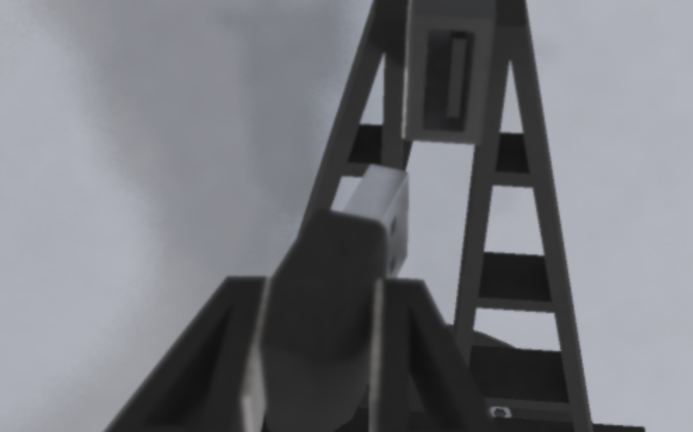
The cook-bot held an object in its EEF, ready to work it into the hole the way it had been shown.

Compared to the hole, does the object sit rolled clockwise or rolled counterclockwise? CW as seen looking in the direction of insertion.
Counterclockwise

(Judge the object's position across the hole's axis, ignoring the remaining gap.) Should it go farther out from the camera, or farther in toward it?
Farther in toward the camera, 13.6 mm.

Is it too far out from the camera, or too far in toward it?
Too far out from the camera, 13.6 mm.

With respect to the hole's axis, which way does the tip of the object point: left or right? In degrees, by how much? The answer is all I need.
15° right

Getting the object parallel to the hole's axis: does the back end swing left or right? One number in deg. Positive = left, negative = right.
-15

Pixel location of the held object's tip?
[389, 211]

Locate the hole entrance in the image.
[447, 82]

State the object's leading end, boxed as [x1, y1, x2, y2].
[370, 163, 409, 256]

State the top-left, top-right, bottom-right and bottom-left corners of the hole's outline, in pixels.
[427, 28], [475, 31], [465, 132], [421, 129]

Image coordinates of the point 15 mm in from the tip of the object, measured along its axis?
[342, 297]

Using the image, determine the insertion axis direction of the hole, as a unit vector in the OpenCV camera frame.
[0.07, -0.68, 0.73]

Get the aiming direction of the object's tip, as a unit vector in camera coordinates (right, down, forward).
[0.32, -0.63, 0.71]

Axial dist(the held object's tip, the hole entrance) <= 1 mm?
No

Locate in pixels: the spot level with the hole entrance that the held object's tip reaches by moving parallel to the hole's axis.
[392, 181]

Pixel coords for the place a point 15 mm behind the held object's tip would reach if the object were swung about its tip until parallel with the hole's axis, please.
[380, 305]

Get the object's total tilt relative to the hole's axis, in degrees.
15
